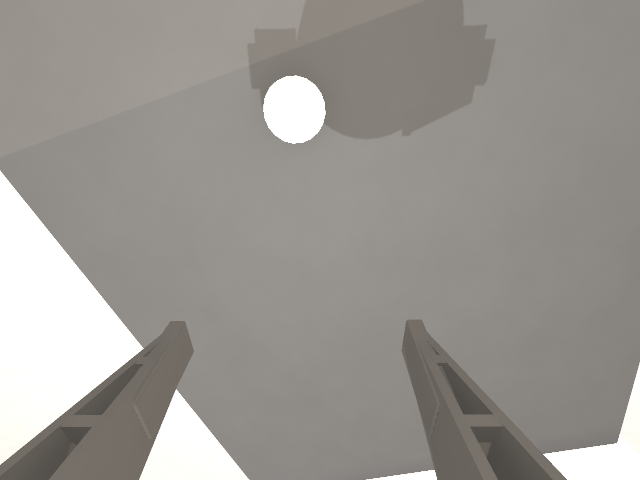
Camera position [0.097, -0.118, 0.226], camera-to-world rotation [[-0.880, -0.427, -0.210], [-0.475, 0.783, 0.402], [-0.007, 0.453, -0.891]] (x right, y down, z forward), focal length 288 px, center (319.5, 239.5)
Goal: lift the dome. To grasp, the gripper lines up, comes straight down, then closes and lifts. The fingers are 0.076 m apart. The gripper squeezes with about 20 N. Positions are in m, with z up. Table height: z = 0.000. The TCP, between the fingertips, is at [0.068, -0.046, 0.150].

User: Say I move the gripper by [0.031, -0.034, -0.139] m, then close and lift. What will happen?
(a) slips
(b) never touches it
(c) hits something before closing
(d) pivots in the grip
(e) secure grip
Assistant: a

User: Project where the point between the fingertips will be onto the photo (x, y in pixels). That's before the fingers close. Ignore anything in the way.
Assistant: [294, 144]

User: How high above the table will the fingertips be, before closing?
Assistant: 0.011 m

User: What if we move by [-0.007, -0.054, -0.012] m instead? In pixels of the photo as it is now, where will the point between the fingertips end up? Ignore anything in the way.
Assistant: [391, 208]

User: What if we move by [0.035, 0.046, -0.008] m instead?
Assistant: [175, 362]

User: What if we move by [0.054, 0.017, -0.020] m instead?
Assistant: [161, 278]

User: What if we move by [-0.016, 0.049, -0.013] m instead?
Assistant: [283, 393]

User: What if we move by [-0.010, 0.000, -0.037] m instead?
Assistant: [320, 285]

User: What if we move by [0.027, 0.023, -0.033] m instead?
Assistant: [228, 294]

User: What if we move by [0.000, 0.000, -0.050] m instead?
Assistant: [304, 262]
